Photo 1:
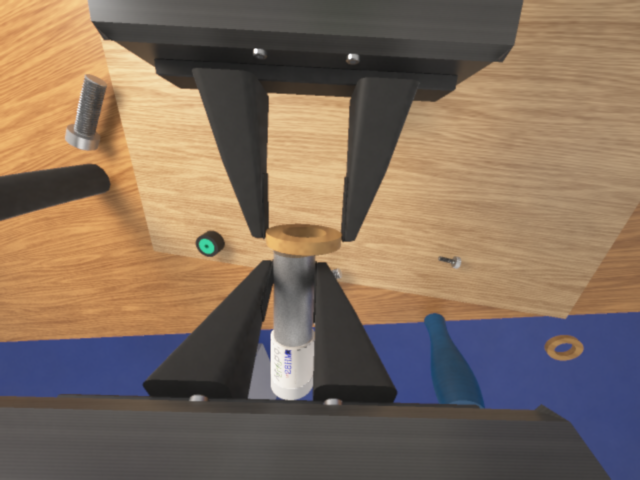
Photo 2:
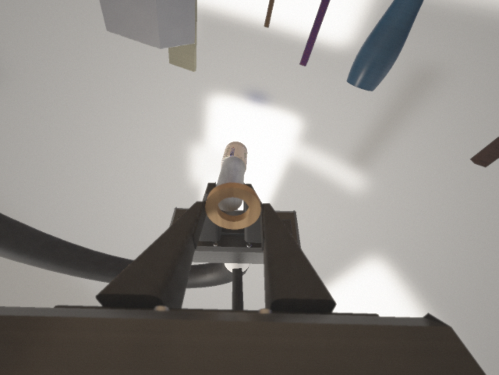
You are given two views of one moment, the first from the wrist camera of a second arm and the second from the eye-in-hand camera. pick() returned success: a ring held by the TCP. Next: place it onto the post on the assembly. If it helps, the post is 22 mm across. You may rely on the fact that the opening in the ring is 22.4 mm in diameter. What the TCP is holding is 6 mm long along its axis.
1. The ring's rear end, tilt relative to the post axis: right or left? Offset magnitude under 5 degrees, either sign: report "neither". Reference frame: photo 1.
neither

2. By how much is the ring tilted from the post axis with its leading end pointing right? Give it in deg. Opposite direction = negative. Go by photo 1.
-1

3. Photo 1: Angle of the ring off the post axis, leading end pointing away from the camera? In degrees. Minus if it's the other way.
0

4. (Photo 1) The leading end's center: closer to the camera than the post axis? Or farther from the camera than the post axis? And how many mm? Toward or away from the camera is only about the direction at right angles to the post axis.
0.4 mm closer

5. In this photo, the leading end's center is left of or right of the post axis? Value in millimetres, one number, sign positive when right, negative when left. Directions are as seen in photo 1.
4.7

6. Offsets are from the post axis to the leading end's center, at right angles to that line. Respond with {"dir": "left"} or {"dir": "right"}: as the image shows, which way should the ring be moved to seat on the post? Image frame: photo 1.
{"dir": "left"}

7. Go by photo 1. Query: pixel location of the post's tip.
[294, 250]

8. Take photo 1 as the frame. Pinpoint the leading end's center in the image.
[303, 243]

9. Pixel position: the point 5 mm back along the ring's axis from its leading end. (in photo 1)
[304, 234]

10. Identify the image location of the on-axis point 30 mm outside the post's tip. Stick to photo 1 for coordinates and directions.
[295, 192]

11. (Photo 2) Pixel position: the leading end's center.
[233, 204]

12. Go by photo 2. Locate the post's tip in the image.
[227, 200]

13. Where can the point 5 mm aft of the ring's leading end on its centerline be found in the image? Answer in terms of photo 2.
[233, 208]

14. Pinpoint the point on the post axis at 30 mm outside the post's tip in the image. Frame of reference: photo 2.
[222, 231]

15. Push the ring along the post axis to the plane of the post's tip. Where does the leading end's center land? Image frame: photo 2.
[234, 200]

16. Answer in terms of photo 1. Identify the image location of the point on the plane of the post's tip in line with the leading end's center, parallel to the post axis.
[303, 251]
